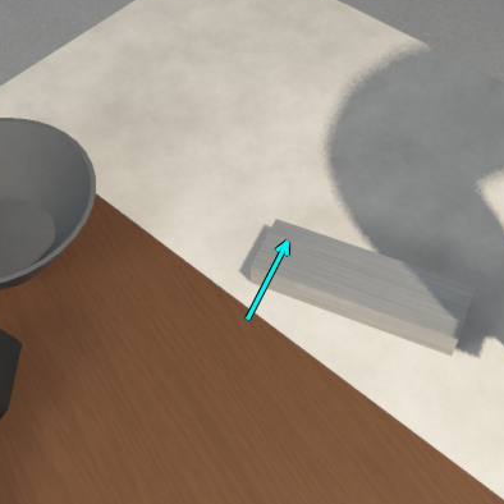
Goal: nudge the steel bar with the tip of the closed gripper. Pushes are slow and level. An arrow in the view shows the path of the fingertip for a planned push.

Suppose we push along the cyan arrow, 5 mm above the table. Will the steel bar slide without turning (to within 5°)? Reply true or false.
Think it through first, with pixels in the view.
The push goes from (248, 318) to (286, 242).
In the view, it goes mostly up.
The center of mass is at (359, 284).
The push's line passes left of the center of mass.
Pushing up, left of the center of mass, turns it clockwise.
Answer: false
